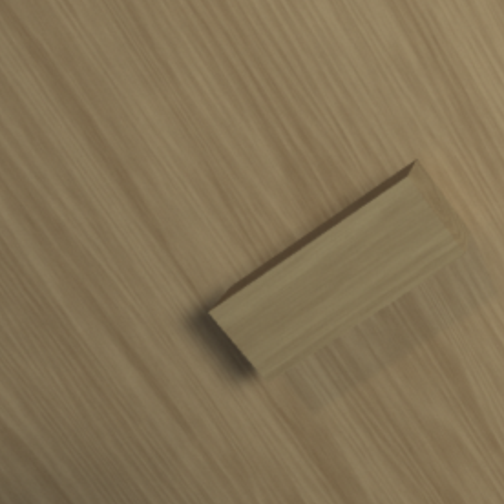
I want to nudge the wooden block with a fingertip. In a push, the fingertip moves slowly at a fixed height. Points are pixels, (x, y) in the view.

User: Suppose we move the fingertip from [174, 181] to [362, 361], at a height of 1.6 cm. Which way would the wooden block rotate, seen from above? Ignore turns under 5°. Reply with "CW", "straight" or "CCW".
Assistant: CCW
